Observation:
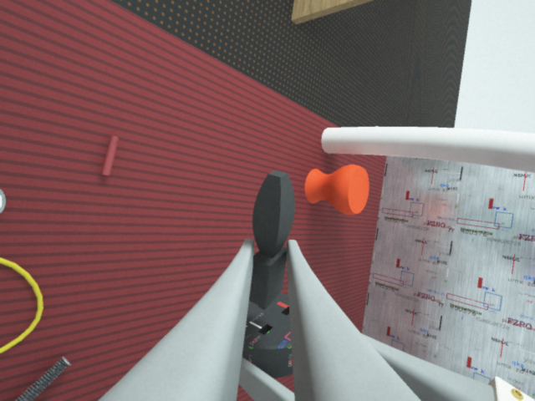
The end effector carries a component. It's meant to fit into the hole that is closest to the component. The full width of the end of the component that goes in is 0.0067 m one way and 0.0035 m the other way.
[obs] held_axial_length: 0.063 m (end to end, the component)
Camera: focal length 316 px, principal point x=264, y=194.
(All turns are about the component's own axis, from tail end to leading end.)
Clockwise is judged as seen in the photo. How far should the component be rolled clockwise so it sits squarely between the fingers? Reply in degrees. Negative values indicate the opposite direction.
-30
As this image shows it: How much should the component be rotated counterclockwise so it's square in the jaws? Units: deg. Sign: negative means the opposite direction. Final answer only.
30
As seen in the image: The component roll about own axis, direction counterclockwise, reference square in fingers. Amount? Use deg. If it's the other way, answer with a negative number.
-30
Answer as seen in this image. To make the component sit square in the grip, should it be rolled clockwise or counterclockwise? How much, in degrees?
30 deg counterclockwise
